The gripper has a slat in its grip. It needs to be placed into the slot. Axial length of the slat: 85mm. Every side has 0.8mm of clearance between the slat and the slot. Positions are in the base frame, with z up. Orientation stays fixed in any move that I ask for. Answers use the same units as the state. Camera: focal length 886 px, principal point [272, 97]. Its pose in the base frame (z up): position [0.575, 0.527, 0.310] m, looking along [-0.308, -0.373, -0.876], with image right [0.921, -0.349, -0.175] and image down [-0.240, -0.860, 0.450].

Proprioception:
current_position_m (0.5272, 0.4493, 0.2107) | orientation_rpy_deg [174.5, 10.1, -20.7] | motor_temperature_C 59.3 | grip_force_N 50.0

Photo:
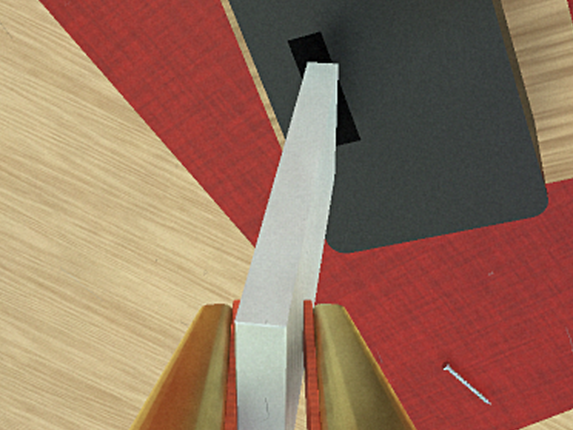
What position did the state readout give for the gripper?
(0.5272, 0.4493, 0.2107)

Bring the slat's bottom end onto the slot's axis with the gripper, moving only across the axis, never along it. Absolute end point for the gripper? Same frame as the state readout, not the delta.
(0.5270, 0.4508, 0.2107)

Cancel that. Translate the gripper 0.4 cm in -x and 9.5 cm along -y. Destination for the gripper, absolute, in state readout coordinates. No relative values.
(0.5232, 0.3543, 0.2107)

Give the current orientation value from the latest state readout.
[174.5, 10.1, -20.7]
